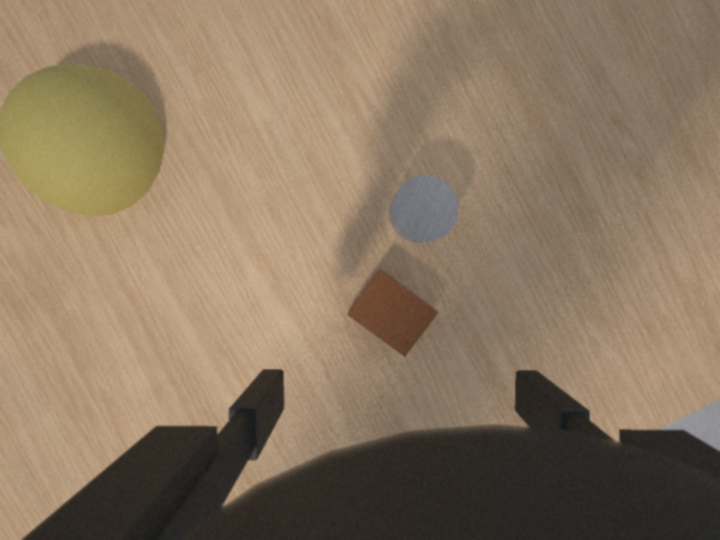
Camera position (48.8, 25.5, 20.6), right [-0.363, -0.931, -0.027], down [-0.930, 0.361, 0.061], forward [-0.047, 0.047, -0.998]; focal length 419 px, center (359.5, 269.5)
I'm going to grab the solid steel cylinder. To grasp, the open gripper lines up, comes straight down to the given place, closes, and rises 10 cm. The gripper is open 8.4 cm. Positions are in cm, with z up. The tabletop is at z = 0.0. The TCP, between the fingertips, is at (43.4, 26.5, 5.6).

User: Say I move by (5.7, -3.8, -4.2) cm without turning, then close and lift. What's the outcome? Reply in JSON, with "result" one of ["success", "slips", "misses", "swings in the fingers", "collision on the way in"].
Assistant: {"result": "success"}

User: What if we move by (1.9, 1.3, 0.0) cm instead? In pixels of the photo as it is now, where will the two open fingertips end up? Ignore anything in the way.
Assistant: (232, 354) and (462, 355)

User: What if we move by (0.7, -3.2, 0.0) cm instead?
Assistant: (358, 340) and (592, 341)

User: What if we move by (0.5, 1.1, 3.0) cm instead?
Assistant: (223, 420) and (508, 423)

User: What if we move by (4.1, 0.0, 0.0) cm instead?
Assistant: (242, 287) and (475, 287)

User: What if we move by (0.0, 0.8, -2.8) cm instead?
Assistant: (281, 373) and (475, 374)

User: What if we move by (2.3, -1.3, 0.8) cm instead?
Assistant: (289, 324) and (535, 324)

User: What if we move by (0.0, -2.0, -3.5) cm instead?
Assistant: (340, 348) and (529, 348)
